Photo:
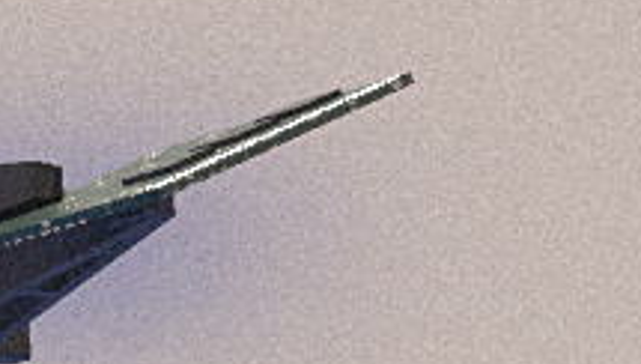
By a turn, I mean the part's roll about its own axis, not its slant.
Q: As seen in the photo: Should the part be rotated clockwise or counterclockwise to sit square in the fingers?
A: Clockwise

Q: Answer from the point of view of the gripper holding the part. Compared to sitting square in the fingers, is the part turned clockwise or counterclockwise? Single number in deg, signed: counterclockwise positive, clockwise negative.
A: -23

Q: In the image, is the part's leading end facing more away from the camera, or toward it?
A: Toward

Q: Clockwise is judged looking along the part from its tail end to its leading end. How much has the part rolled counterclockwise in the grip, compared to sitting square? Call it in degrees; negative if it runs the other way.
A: -23

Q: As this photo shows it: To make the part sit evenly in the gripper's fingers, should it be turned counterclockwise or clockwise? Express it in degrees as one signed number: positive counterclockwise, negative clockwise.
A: -23
